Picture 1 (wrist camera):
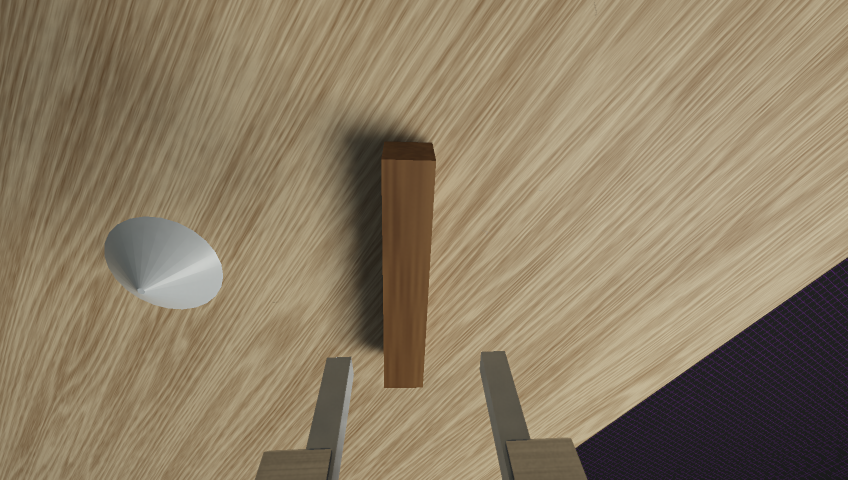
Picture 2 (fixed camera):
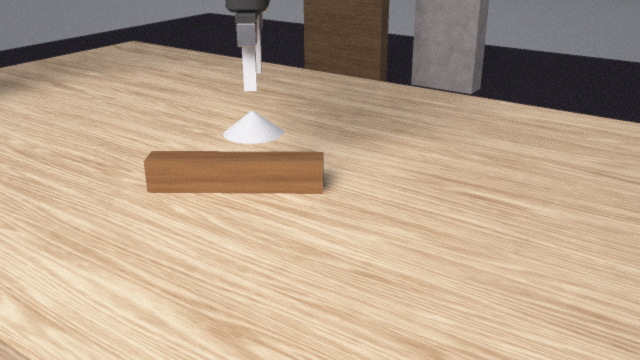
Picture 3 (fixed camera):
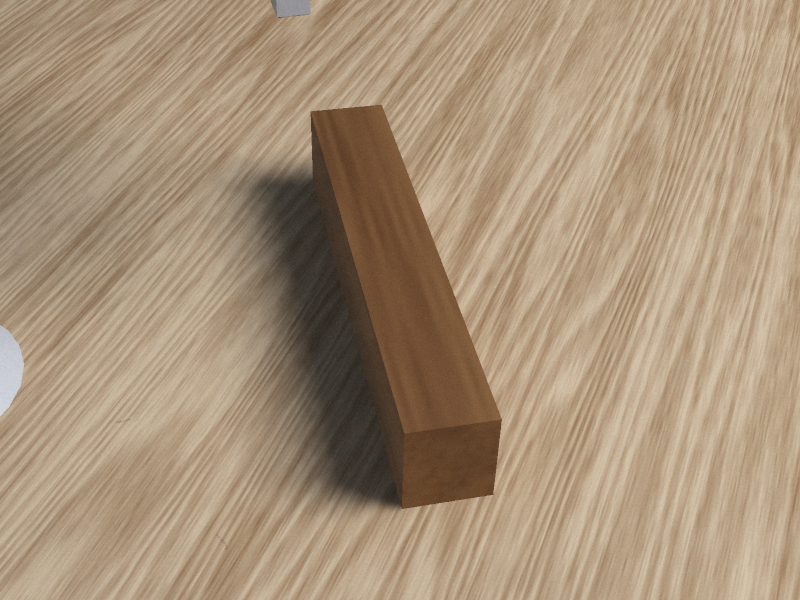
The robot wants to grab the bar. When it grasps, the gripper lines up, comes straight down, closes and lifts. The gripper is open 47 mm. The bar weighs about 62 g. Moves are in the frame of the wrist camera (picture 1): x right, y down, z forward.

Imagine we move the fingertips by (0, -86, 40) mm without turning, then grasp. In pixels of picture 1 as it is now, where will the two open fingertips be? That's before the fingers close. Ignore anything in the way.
(368, 153) and (467, 151)

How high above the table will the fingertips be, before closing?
17 mm

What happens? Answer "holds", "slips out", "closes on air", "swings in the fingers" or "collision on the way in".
holds

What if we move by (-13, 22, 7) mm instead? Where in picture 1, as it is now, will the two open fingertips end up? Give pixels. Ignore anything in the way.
(321, 417) and (443, 412)

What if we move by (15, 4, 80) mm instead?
(403, 326) and (485, 323)

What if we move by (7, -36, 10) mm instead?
(374, 263) and (493, 260)

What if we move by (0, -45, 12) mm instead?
(358, 241) and (475, 238)
